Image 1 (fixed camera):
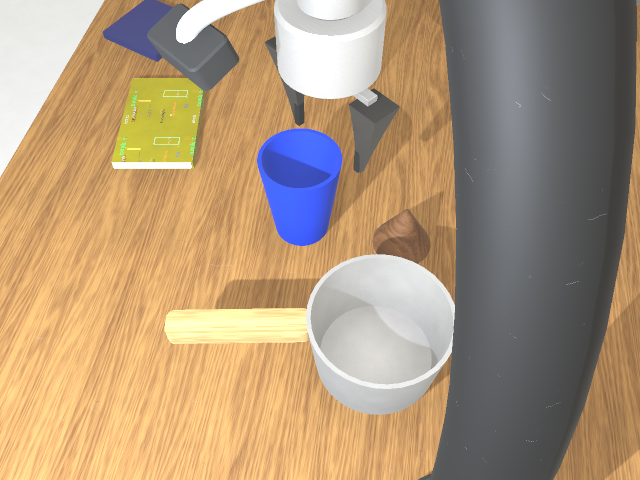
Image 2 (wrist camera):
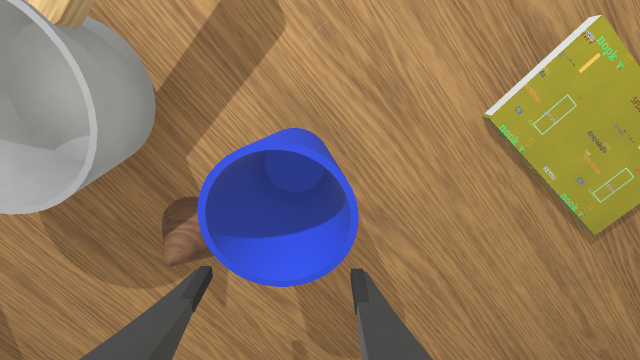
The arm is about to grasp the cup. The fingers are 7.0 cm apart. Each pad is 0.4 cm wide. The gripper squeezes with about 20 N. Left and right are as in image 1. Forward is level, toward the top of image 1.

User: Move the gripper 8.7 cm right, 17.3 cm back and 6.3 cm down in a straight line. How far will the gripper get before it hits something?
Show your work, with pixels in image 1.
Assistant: Path of the gripper's tip: (328, 145) to (437, 356)
Height above the table: 8.7 cm to 2.4 cm
After 1.2 cm, a finger hits the cup at (304, 128).
Answer: About 1.2 cm
